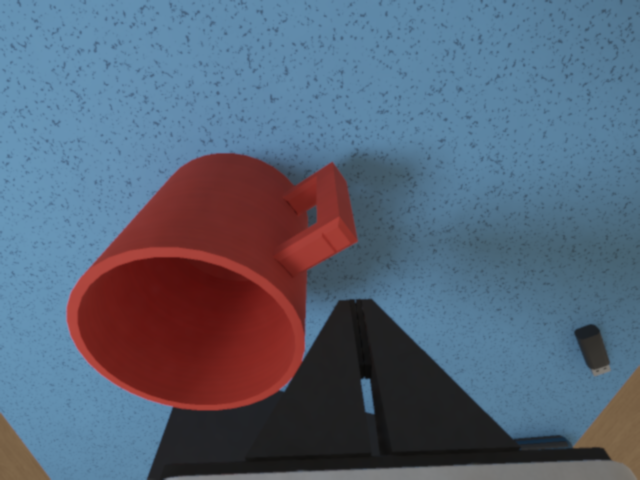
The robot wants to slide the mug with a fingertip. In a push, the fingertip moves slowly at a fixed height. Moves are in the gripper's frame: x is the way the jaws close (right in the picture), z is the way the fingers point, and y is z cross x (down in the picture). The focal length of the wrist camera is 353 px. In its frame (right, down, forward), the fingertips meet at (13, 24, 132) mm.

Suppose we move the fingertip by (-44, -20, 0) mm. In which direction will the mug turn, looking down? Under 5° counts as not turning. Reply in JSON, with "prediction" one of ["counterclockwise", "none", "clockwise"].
{"prediction": "counterclockwise"}

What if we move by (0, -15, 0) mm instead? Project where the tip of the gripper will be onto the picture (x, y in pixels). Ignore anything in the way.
(355, 273)

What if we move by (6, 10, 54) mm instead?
(356, 247)

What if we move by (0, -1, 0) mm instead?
(354, 302)

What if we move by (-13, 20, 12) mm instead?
(321, 321)
